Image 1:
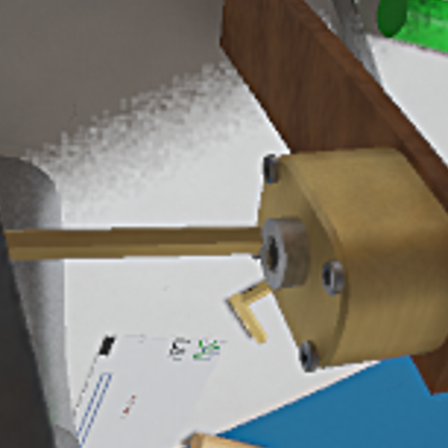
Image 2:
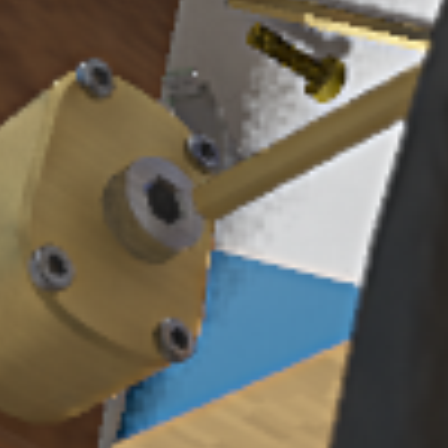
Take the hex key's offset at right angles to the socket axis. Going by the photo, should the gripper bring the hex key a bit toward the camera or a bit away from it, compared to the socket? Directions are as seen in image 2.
A bit toward the camera, 2.4 mm.
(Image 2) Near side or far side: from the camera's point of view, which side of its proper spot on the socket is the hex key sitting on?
Far side
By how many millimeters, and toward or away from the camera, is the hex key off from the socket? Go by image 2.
2.4 mm away from the camera.
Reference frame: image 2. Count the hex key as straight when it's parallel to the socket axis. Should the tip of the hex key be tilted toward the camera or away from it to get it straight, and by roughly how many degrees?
Away from the camera, 3°
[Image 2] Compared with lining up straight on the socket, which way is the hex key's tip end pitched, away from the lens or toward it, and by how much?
Toward the lens, 3°
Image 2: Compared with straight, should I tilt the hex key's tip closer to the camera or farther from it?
Farther from the camera.
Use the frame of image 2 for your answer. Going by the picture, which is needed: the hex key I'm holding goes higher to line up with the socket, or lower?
higher
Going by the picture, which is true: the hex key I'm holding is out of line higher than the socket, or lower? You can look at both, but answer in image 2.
lower
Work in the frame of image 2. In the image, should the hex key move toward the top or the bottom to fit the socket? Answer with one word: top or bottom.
top
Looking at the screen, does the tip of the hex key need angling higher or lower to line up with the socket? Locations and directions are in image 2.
Lower
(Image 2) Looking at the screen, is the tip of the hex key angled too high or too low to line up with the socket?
Too high
